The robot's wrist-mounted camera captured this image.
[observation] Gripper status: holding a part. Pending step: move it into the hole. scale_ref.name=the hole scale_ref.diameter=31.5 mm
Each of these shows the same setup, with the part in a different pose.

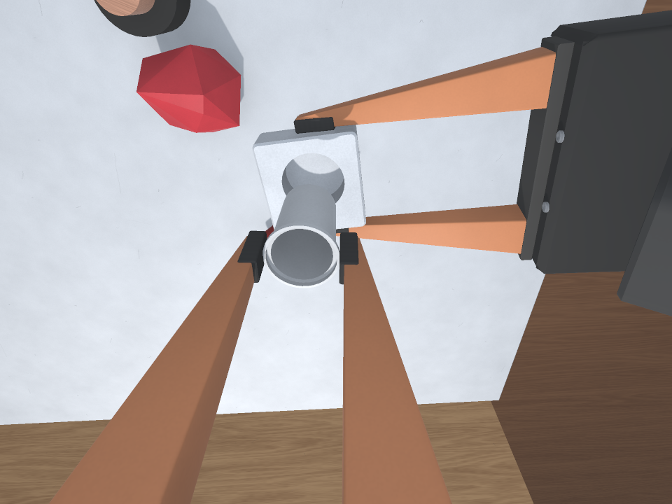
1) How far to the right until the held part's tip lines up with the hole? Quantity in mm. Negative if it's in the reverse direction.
0
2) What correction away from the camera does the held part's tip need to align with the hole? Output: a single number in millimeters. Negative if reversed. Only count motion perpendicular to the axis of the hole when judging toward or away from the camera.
2
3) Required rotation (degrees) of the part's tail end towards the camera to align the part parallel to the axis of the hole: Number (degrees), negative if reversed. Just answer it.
0
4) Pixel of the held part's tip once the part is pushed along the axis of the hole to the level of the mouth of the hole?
(314, 179)
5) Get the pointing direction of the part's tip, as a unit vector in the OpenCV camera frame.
[0.02, -0.57, 0.82]
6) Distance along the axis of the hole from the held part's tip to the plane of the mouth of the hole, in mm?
30 mm

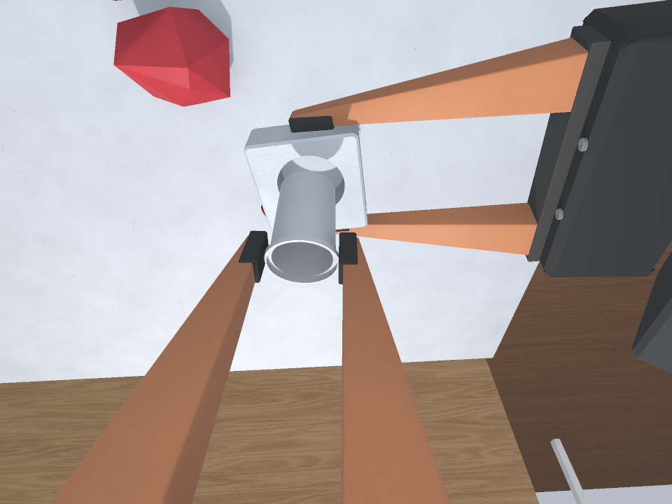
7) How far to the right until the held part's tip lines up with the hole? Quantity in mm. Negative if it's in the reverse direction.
1
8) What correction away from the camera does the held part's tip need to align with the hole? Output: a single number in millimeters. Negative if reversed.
8
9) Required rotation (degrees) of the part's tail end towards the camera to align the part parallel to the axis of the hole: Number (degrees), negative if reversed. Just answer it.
9
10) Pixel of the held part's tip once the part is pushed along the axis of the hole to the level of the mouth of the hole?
(310, 170)
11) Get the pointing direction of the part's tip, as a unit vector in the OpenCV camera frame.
[0.01, -0.79, 0.61]
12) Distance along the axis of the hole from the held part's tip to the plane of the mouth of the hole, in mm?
17 mm
